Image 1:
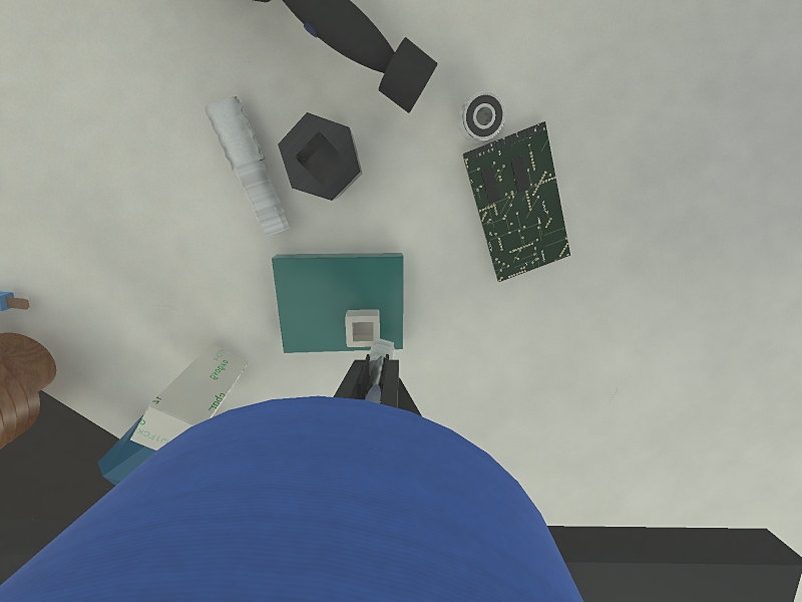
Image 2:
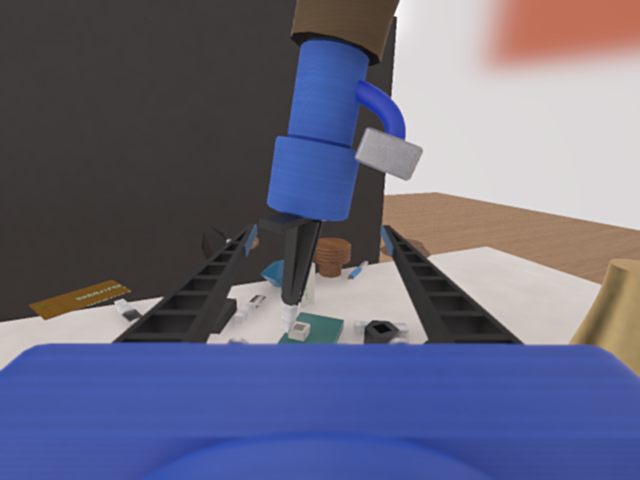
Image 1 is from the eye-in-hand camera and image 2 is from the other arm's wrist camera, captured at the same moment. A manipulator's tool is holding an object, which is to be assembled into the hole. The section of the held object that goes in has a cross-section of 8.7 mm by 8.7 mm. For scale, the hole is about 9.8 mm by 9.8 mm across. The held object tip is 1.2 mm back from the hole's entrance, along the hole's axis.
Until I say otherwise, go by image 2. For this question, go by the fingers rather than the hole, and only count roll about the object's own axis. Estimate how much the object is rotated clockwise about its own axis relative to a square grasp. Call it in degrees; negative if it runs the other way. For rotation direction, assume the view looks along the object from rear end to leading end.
16
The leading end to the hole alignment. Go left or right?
Right
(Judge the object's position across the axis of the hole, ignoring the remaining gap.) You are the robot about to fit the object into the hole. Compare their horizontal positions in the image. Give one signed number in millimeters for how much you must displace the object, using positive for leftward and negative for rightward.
-11.2 mm
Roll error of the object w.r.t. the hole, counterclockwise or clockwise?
Clockwise
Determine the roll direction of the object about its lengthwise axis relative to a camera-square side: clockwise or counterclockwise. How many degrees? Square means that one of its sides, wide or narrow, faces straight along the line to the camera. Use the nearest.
Unclear from this view: somewhere between 52 degrees clockwise and 7 degrees clockwise. I'd look again from closer, or from another side.
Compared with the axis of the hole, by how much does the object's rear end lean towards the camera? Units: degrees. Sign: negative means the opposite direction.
-2
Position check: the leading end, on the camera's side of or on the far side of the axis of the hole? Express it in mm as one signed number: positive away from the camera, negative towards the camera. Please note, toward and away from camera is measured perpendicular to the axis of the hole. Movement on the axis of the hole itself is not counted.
-5.2
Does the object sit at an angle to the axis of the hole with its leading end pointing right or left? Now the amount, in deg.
10 degrees left
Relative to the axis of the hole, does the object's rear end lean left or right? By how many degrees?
10 degrees right
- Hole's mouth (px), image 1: [362, 331]
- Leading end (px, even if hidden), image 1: [382, 348]
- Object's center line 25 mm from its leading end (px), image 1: [378, 369]
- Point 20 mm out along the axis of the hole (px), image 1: [361, 352]
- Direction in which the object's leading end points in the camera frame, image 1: [0.02, -0.19, 0.98]
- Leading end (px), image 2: [287, 329]
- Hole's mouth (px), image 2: [299, 327]
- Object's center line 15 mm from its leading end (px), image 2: [289, 314]
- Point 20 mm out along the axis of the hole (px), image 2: [299, 307]
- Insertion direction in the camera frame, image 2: [-0.01, 0.96, 0.29]
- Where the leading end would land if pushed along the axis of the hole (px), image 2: [287, 330]
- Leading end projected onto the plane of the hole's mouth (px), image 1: [382, 347]
